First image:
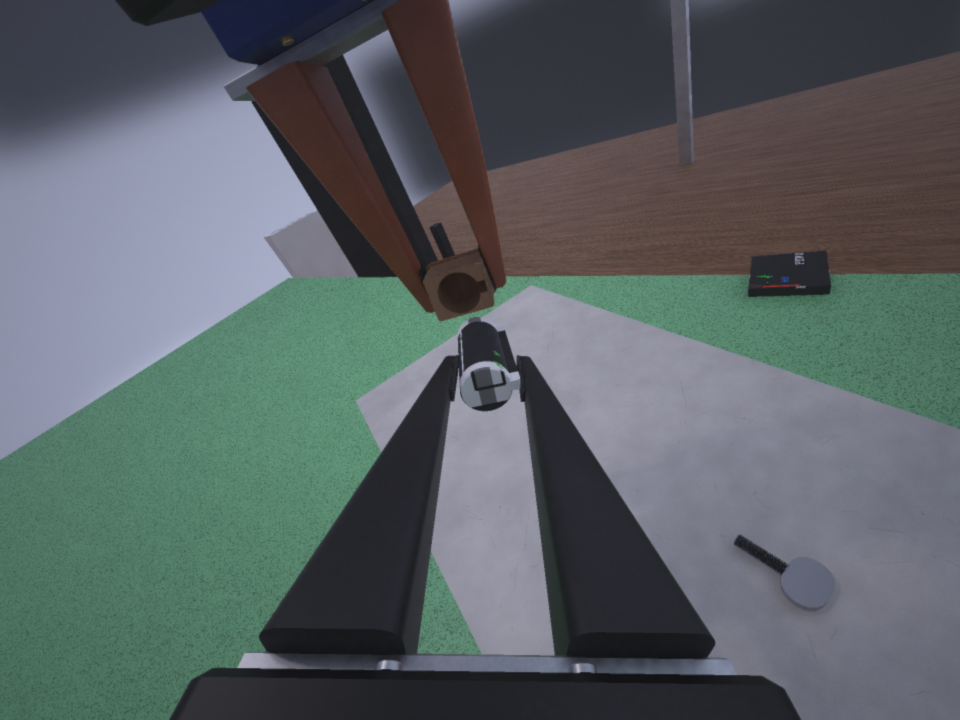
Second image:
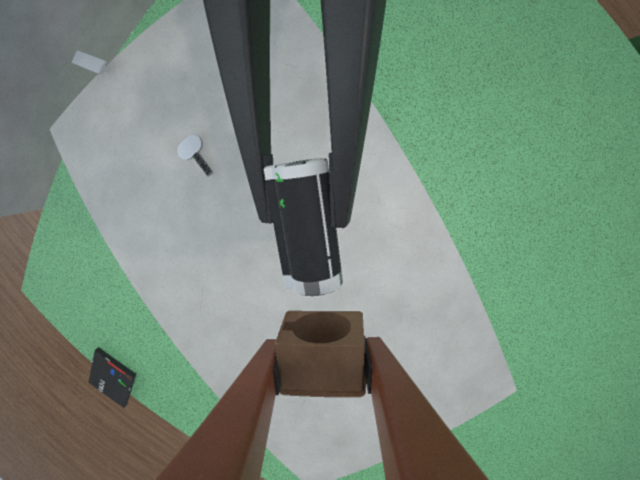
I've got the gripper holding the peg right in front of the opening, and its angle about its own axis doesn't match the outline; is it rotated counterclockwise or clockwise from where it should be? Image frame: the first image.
It's rotated 6° clockwise from where it should be.
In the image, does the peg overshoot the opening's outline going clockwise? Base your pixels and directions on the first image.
Yes.
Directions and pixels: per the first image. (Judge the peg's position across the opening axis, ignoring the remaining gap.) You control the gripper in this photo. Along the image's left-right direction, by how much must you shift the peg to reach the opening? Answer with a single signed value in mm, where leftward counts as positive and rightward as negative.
+13 mm
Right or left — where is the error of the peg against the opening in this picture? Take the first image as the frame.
Right
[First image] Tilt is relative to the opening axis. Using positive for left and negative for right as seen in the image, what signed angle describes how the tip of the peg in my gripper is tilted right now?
5°
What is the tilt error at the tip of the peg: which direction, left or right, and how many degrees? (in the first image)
Left, 5°
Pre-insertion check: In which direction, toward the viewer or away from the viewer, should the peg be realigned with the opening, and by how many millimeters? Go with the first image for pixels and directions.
Toward the viewer, 20 mm
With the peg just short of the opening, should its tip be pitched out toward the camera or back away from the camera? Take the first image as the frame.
Out toward the camera
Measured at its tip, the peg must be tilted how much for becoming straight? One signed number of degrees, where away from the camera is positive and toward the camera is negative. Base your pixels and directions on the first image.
-2°
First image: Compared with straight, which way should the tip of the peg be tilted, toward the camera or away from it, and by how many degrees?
Toward the camera, 2°
